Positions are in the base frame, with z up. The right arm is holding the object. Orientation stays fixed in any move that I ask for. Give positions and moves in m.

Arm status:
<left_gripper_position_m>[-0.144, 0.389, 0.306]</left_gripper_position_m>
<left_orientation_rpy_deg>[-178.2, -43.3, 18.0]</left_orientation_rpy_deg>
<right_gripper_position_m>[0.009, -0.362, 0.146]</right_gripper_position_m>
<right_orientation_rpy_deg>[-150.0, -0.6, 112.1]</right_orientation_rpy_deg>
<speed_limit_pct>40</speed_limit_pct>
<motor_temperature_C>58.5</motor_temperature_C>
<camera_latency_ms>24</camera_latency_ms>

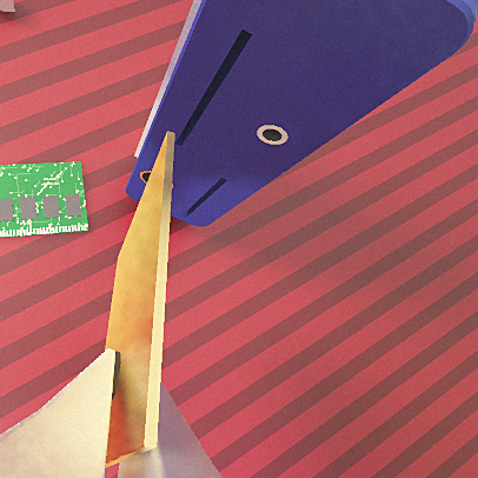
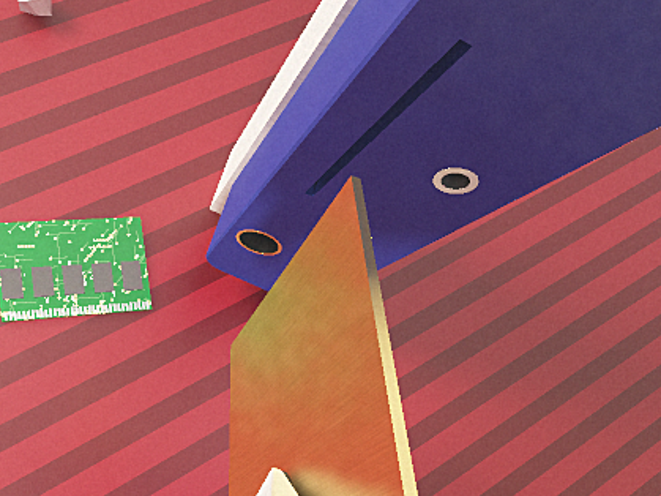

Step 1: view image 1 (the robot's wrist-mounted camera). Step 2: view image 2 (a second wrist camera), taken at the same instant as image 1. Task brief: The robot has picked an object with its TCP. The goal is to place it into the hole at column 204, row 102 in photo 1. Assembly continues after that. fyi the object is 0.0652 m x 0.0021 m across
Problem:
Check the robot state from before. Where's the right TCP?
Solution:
[0.009, -0.362, 0.146]

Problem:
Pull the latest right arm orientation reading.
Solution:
[-150.0, -0.6, 112.1]

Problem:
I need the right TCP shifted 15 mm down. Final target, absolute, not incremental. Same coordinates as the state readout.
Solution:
[0.009, -0.362, 0.131]
